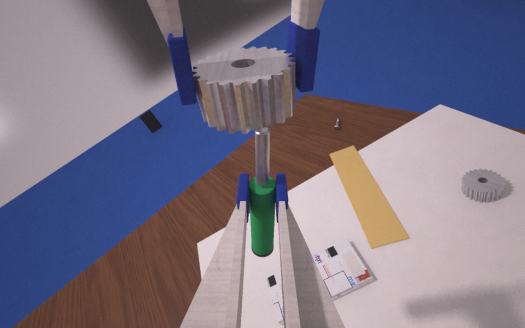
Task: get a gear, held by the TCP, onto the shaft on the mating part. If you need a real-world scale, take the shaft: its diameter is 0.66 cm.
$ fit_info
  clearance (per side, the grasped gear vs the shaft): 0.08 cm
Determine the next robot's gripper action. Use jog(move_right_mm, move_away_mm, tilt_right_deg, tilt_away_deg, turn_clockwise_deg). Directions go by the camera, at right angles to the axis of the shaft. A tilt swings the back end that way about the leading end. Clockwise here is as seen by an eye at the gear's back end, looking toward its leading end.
jog(5.3, 6.4, 5, 1, 0)
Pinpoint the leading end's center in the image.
[249, 107]
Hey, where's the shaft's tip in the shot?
[262, 129]
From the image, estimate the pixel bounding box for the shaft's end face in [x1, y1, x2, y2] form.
[256, 126, 268, 132]
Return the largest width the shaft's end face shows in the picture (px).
11
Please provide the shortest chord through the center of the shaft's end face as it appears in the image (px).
6
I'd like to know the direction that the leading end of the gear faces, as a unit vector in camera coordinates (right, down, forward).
[0.09, 0.76, 0.65]
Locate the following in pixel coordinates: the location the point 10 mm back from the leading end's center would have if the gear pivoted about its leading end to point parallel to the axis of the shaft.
[248, 82]
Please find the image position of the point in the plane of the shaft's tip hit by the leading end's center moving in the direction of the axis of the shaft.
[250, 137]
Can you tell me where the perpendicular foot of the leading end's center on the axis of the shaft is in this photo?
[262, 100]
